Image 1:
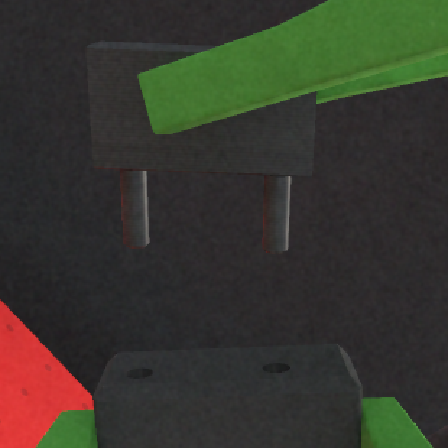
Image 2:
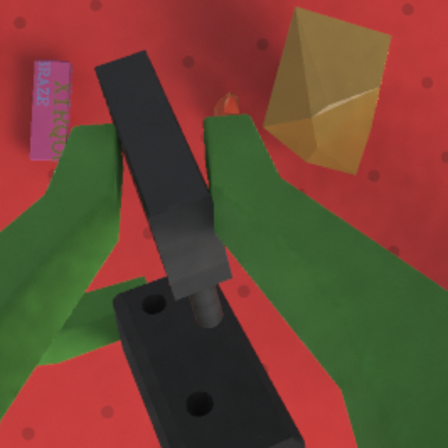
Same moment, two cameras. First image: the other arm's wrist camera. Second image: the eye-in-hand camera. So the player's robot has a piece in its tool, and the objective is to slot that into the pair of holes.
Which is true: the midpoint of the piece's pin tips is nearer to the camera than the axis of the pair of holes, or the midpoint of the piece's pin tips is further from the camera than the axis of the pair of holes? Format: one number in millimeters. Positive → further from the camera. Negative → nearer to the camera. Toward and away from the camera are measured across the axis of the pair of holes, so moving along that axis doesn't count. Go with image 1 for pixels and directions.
5
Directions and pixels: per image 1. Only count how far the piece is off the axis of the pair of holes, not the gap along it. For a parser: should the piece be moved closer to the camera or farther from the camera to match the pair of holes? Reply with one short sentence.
It should be moved closer to the camera.
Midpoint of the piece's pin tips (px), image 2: [188, 262]
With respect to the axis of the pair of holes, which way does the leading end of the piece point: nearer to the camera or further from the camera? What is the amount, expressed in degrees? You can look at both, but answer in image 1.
7° further
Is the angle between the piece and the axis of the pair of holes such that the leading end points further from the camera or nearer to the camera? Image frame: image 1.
Further
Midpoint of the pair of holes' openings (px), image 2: [175, 351]
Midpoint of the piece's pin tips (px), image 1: [205, 248]
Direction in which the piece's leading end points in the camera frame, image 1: [-0.04, 0.91, 0.42]
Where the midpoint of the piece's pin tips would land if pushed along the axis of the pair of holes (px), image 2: [200, 343]
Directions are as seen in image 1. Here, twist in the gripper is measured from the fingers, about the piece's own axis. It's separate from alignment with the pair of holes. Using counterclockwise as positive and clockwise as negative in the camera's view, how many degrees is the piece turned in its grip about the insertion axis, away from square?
+14°
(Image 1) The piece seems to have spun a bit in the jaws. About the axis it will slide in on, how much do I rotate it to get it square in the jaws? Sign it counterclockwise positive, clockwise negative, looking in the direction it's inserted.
-14°
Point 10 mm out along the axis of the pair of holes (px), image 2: [169, 317]
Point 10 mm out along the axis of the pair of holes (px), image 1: [205, 321]
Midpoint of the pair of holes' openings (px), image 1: [208, 370]
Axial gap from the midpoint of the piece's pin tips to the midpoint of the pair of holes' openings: 23 mm
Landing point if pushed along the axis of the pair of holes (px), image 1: [211, 361]
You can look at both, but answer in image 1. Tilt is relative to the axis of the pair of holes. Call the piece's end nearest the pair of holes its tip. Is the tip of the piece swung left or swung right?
It's swung left.
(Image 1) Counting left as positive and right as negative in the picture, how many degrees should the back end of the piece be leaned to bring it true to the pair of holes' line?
3°
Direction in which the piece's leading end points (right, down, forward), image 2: [0.17, 0.77, 0.61]
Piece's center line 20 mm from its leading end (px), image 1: [205, 142]
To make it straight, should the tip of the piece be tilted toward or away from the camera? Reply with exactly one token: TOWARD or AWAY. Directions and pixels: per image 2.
TOWARD
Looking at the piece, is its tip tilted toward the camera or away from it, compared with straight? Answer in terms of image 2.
away
